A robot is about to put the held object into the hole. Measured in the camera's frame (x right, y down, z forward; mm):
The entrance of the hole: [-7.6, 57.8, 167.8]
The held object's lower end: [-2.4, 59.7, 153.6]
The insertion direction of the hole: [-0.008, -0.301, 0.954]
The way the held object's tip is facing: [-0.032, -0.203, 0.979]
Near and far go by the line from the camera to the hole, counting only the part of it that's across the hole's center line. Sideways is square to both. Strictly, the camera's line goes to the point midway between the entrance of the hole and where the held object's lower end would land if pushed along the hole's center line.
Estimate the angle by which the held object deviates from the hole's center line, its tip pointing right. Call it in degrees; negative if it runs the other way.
-1.1

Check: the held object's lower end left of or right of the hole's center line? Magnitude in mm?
5.0 mm right

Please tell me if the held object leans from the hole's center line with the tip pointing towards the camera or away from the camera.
away

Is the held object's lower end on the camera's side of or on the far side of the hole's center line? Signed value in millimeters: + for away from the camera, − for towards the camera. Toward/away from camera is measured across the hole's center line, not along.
-2.6
